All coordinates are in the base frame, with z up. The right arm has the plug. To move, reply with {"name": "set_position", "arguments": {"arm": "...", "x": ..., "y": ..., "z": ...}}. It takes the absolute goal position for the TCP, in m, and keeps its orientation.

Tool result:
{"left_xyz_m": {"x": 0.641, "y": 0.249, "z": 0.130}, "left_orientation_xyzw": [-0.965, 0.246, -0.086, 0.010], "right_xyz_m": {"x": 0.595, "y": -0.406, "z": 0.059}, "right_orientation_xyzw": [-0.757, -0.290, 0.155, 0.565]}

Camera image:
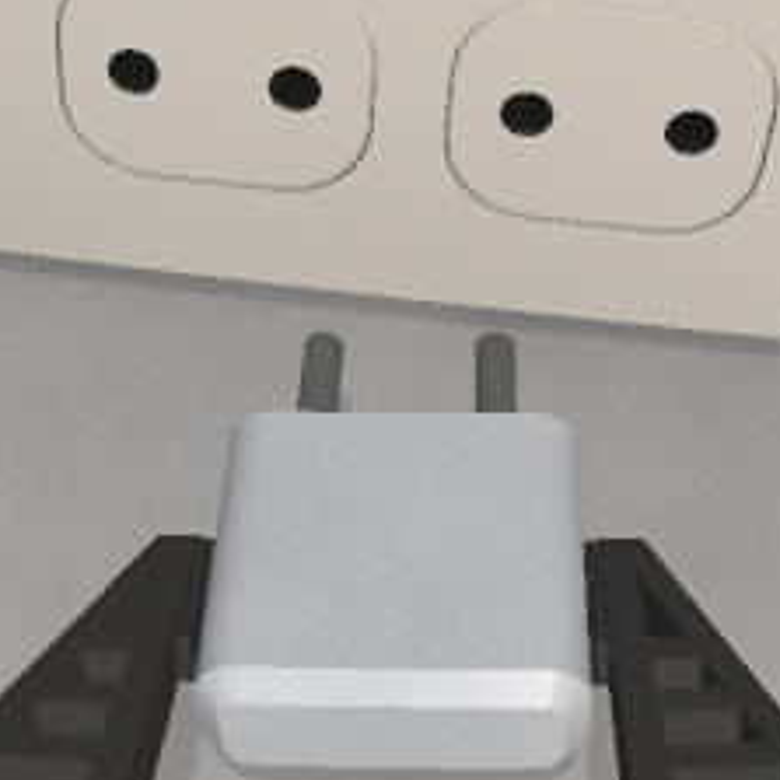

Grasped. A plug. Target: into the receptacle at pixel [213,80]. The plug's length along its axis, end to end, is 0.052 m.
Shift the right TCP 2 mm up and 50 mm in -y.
{"name": "set_position", "arguments": {"arm": "right", "x": 0.595, "y": -0.456, "z": 0.061}}
